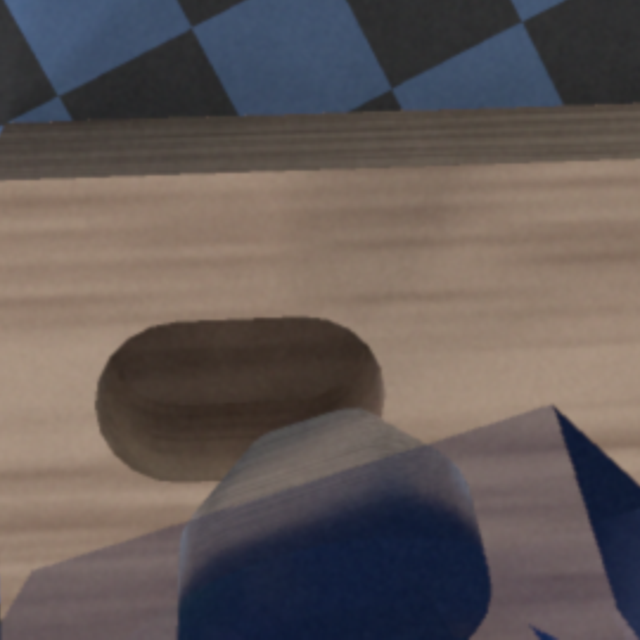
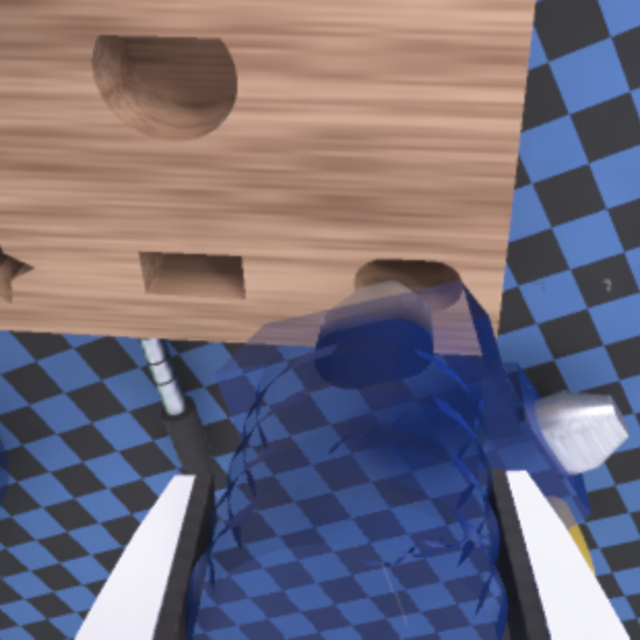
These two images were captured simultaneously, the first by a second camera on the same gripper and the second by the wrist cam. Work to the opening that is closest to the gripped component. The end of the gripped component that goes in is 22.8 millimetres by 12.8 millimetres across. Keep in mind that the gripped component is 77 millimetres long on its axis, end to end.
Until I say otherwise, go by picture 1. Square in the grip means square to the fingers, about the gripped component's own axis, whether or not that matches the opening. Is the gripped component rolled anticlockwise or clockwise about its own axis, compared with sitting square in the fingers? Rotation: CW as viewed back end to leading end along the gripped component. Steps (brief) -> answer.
Across its leading end, its midline runs from (247,477) to (387,432)
Square in the fingers, that would run from (243,459) to (390,450)
So it's rolled about 17° anticlockwise
So: Anticlockwise

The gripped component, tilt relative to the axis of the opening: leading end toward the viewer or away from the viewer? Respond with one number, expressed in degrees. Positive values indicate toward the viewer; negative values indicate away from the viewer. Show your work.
If it were straight, the gripped component would be seen about 23° from end-on
It's seen about 33° from end-on
Its back end leans 33 - 23 = 10° away from the viewer, so its leading end points toward the viewer
So: 10

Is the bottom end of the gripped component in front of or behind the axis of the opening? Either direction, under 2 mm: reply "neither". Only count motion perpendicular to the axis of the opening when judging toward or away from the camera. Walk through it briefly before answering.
Picture 1: leading end at (317,454), opening at (241,399)
Picture 2: leading end at (379,297), opening at (408,285)
Let g be the gap along the axis, d the offset away from picture 1's camera, and s the offset to the right in picture 1
s ≈ 5.8 mm
In picture 1 it looks 4.7 mm out along the axis: 0.36 g + 0.93 d - 0.05 s = 4.7
In picture 2 it looks 2.8 mm out along the axis: 0.63 g - 0.77 d + 0.05 s = 2.8
Solving: g = 7.2 mm, d = 2.6 mm
So: Behind

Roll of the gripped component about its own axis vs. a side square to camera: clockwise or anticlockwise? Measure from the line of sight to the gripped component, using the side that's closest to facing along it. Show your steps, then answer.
Across its leading end, its midline runs from (247,477) to (387,432)
Square to the camera, that would run from (243,464) to (390,445)
So it's rolled about 12° anticlockwise
So: Anticlockwise

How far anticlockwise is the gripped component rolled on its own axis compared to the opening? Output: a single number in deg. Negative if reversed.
17

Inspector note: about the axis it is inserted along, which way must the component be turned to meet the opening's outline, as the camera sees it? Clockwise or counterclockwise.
clockwise
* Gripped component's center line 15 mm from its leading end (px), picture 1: (330,567)
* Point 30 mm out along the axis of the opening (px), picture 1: (248,559)
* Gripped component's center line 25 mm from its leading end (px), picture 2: (371,368)
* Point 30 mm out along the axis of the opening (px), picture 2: (404,389)
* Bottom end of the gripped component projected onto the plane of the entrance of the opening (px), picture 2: (381,276)
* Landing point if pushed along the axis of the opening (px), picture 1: (312,421)

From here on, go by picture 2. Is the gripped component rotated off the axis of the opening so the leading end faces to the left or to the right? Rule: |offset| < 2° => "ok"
ok

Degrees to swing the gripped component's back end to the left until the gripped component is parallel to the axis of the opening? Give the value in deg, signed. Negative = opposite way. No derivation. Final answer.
-1
